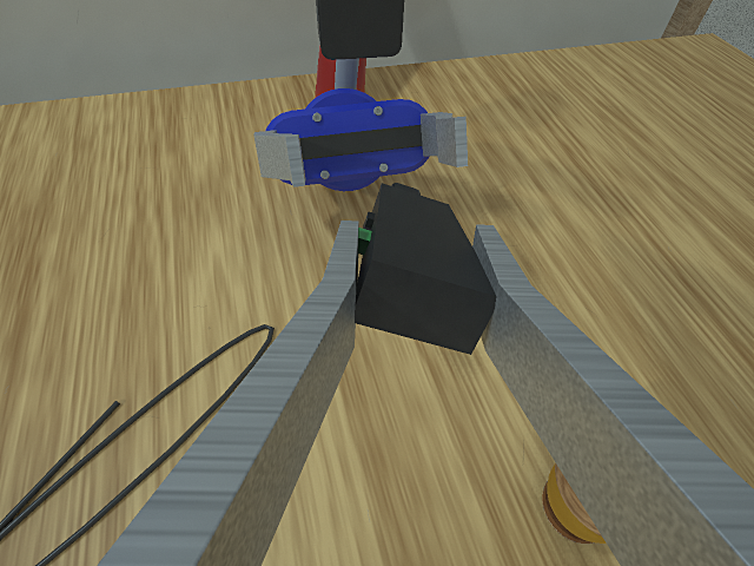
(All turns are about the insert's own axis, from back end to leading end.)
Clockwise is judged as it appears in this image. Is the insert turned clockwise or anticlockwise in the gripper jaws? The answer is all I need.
clockwise
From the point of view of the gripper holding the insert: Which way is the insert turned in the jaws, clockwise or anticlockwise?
clockwise
